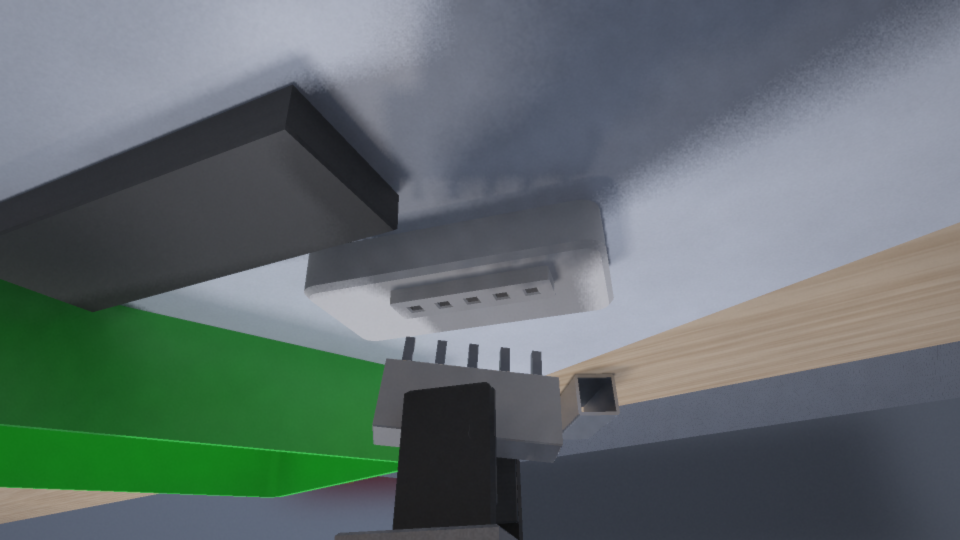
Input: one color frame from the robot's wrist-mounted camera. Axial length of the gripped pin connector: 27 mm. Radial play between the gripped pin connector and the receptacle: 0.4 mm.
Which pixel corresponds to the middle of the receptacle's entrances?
(472, 300)
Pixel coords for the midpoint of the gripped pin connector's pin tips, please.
(473, 346)
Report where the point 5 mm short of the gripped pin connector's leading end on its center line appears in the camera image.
(472, 363)
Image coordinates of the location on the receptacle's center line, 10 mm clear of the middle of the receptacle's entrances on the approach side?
(473, 336)
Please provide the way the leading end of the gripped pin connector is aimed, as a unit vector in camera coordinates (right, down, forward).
[0.05, -0.71, 0.70]
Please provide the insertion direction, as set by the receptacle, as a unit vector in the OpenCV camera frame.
[-0.03, -0.88, 0.47]
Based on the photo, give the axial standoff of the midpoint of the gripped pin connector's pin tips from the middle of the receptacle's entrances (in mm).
13 mm
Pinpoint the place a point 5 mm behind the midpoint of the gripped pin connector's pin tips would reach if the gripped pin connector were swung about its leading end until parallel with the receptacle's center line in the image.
(474, 365)
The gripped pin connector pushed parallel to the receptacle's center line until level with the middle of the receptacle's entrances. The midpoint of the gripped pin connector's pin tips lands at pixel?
(472, 301)
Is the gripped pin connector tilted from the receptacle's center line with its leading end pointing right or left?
Right
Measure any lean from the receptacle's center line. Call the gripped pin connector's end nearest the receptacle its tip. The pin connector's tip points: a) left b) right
b
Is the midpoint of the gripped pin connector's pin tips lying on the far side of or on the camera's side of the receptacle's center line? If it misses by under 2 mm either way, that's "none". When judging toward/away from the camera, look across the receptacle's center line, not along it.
none
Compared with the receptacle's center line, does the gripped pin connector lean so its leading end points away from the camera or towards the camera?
Away
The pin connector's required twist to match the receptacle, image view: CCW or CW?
CCW
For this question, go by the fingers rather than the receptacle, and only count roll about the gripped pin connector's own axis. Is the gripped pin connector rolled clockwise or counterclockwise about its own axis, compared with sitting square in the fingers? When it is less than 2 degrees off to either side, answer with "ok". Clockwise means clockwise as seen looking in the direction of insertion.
Clockwise
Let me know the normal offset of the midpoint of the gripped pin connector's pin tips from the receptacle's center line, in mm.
0 mm
